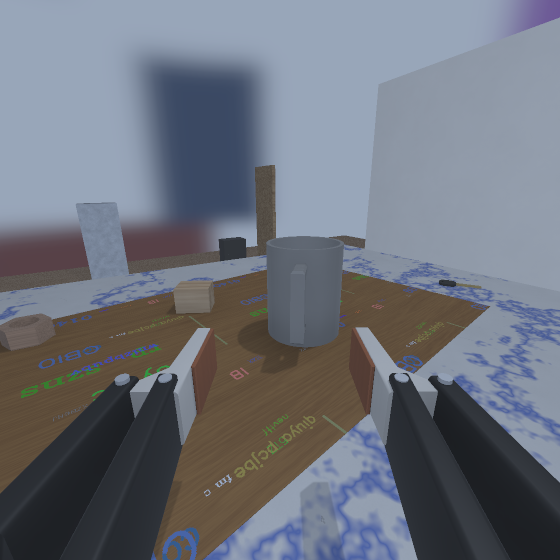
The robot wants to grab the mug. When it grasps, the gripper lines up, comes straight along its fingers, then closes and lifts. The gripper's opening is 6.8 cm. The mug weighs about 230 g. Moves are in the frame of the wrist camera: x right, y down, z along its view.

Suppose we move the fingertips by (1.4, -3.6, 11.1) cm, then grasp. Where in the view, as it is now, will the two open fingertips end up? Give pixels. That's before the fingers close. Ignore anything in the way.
(259, 278) and (335, 278)

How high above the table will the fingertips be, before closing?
7.3 cm

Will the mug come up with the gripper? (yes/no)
yes

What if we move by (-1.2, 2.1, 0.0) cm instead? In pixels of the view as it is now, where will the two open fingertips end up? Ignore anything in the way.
(191, 389) and (326, 389)

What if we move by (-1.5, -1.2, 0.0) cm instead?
(185, 324) and (319, 323)

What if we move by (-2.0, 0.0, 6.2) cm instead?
(207, 328) and (301, 327)

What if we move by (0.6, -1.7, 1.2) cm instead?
(231, 312) and (355, 312)

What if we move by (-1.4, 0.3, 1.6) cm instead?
(196, 346) and (317, 346)

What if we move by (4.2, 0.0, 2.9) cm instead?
(295, 337) and (407, 336)

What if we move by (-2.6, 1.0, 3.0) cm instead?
(184, 353) and (296, 353)
